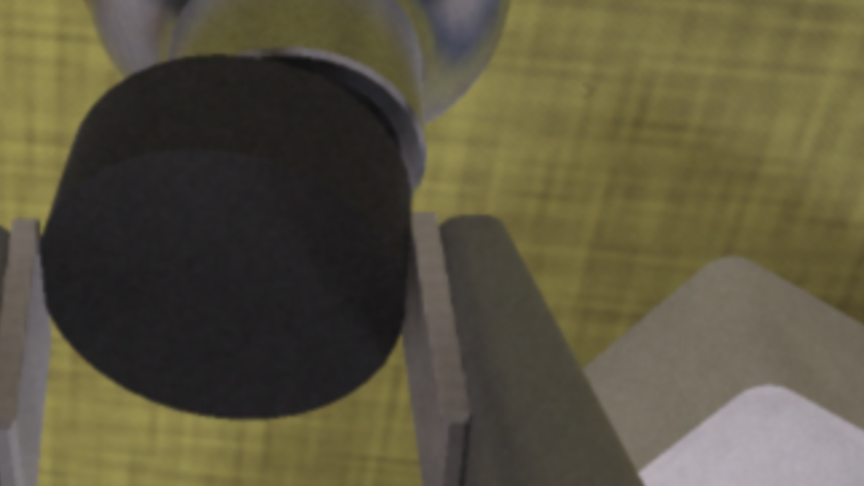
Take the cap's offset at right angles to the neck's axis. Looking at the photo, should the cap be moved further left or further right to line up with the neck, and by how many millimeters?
Further right, 4 mm
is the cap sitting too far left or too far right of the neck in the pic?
too far left
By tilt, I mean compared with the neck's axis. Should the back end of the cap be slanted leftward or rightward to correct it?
It should be slanted rightward.
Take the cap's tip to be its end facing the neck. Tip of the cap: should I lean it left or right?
Left.
